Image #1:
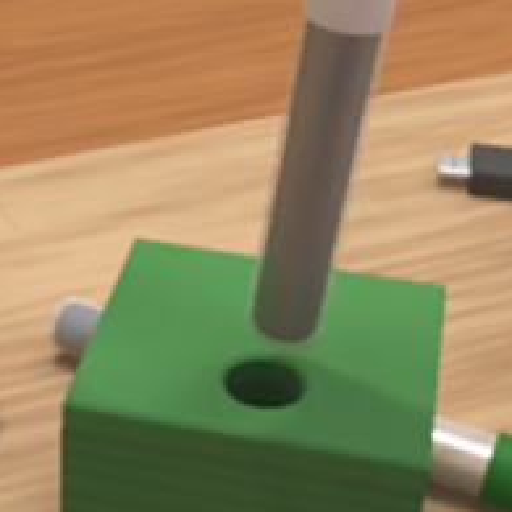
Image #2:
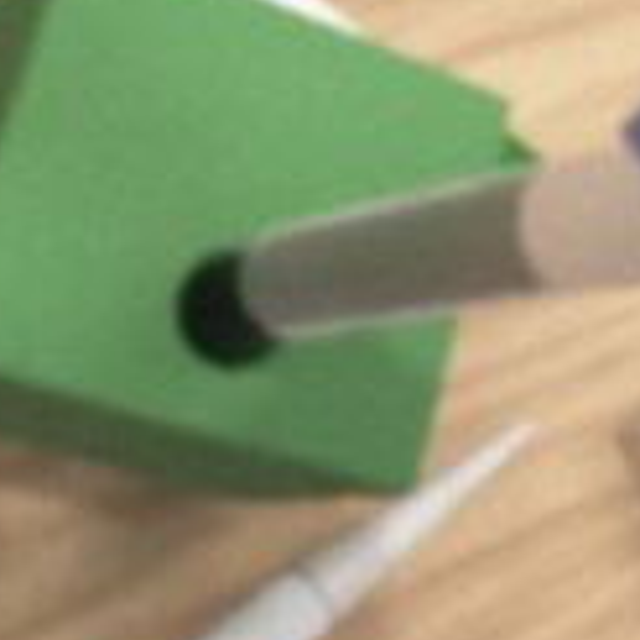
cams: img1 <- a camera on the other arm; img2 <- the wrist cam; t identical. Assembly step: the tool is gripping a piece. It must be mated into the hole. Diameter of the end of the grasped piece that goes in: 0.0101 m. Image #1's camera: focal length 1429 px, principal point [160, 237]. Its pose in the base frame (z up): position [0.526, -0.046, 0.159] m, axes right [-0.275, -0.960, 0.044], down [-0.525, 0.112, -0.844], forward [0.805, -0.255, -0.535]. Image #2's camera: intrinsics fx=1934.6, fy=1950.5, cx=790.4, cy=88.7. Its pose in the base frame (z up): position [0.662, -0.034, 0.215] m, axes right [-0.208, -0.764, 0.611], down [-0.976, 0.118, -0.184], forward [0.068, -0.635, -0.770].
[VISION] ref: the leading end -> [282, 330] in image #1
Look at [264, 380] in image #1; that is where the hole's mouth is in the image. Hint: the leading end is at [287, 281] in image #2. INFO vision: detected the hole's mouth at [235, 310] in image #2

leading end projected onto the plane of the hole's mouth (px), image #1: [278, 370]
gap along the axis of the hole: 6.7 mm
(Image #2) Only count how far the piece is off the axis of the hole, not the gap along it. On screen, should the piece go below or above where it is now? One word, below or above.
below
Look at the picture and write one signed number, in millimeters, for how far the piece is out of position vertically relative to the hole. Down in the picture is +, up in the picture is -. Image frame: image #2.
-1.4 mm
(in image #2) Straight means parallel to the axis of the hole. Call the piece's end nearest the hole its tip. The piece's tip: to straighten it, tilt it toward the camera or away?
Away, by 4°.
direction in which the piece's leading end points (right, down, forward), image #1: [-0.12, 0.83, 0.54]
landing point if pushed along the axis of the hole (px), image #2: [257, 289]
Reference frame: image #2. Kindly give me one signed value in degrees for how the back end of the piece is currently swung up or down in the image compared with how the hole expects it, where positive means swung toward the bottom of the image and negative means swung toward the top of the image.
+2°
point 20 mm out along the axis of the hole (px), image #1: [277, 252]
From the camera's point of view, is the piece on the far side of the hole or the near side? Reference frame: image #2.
The far side
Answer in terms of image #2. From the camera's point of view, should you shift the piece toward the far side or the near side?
The near side
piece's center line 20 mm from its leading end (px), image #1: [309, 200]
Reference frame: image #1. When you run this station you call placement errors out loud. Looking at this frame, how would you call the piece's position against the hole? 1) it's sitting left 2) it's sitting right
2
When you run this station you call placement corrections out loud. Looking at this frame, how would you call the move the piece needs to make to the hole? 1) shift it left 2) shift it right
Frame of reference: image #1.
1
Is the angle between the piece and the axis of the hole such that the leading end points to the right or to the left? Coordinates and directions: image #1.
left
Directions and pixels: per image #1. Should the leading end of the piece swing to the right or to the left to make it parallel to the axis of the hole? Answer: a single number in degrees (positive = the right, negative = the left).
+4
